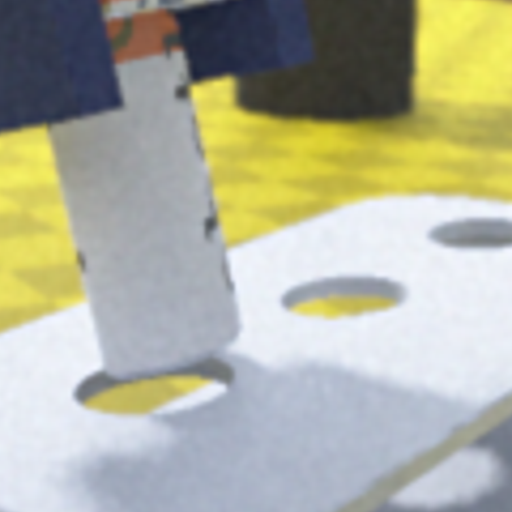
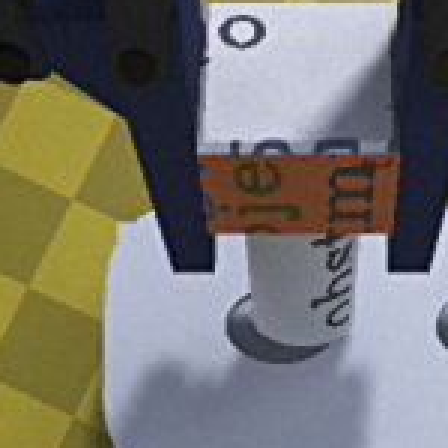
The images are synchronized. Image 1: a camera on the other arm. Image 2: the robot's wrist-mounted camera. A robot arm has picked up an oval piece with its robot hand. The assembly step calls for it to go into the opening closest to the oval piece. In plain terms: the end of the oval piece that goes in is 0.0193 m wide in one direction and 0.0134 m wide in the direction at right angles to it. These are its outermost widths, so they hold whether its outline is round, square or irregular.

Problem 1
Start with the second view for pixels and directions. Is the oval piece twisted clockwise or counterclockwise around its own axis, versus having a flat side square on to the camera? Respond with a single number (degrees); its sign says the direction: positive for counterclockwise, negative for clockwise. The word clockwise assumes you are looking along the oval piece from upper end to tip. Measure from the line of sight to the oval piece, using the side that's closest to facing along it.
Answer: -1

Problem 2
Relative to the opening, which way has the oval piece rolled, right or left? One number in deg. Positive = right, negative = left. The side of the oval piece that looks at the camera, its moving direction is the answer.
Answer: 0

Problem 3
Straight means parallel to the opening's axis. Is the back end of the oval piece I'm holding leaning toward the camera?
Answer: No.

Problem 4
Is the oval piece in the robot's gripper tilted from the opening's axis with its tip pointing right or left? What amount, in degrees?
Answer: right, 1°

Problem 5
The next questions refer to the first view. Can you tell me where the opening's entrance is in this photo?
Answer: [155, 382]

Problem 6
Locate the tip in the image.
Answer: [176, 356]

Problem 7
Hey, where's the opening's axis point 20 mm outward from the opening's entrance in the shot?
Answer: [155, 203]

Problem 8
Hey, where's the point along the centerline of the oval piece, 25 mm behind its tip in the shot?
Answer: [125, 134]

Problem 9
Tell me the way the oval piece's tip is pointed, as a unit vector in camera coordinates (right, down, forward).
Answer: [0.22, 0.96, 0.19]

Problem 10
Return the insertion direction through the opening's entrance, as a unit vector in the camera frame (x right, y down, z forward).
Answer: [-0.01, 0.95, 0.33]

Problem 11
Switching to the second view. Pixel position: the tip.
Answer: [304, 319]

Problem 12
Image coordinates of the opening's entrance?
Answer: [280, 325]

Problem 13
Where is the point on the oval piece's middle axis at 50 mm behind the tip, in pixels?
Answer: [299, 95]

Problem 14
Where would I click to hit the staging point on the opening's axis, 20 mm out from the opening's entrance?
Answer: [278, 280]

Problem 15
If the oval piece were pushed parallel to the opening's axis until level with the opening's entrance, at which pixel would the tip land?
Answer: [303, 322]

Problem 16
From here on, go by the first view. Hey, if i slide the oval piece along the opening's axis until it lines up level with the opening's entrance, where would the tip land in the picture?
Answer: [176, 370]

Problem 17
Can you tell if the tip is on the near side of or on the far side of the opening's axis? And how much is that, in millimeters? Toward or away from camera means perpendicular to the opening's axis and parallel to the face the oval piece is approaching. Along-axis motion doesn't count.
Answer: far side, 3.9 mm

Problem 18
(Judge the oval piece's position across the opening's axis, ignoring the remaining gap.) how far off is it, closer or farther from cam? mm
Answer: farther, 3.9 mm
